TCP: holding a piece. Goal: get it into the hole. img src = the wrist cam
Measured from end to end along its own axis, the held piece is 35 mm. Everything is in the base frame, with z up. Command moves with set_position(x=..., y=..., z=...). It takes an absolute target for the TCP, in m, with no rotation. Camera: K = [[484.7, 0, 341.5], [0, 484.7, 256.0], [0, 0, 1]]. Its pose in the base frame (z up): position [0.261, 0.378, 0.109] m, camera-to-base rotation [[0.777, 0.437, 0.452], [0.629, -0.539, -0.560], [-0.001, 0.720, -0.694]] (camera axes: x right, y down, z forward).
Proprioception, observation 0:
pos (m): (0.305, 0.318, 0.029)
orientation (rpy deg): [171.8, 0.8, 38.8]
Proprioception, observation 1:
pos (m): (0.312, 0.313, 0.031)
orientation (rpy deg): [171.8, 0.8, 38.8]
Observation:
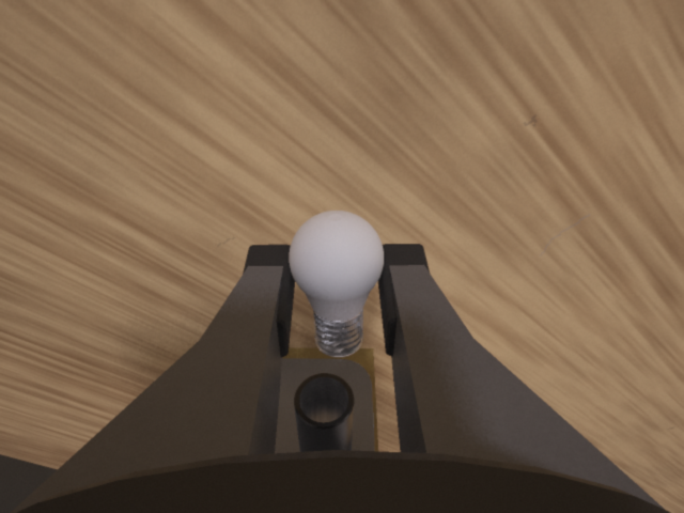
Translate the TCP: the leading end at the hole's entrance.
set_position(x=0.322, y=0.294, z=0.036)
